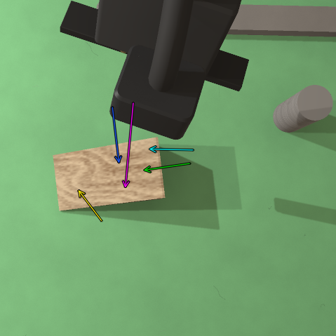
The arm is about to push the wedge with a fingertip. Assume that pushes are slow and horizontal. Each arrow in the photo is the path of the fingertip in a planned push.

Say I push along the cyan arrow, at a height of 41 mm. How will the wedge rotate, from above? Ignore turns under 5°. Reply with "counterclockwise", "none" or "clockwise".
counterclockwise
